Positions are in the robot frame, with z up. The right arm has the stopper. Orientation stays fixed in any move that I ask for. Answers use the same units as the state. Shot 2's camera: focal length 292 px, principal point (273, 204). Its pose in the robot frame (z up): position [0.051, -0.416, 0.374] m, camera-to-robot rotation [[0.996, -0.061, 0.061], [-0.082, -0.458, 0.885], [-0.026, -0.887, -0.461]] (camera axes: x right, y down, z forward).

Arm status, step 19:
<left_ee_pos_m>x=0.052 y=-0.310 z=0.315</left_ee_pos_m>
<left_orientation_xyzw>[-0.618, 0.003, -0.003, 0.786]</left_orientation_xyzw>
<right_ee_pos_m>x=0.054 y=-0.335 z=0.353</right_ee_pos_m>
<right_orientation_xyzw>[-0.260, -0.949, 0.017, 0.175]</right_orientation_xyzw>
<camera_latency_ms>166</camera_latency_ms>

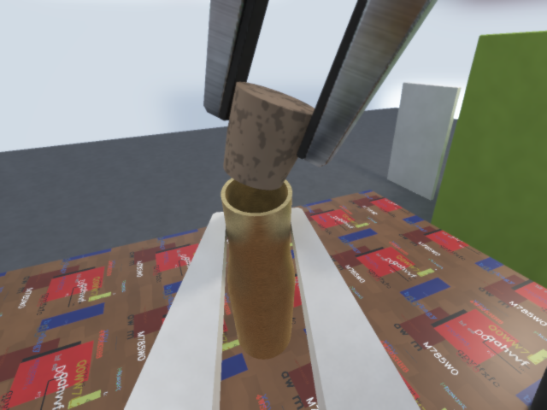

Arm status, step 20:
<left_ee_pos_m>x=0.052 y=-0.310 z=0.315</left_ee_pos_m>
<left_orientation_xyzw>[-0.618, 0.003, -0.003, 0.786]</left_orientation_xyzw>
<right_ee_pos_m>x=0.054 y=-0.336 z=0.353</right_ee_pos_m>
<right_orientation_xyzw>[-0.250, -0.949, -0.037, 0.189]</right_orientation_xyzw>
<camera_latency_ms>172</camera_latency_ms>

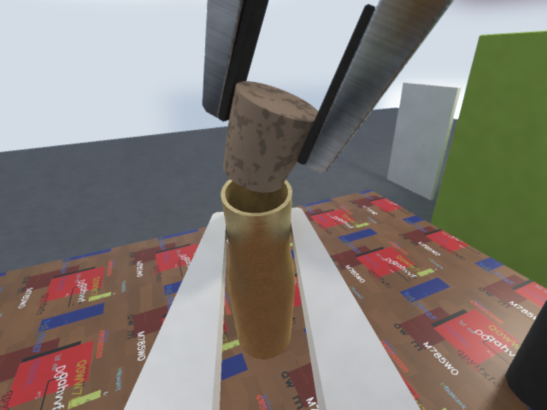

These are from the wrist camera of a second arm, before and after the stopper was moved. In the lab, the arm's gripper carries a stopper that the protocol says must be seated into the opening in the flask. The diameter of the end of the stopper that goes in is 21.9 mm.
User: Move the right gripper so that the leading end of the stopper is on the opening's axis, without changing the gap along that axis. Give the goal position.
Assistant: x=0.055 y=-0.328 z=0.355
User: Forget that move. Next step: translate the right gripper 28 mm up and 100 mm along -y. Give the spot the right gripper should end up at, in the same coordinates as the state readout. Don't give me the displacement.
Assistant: x=0.054 y=-0.436 z=0.381
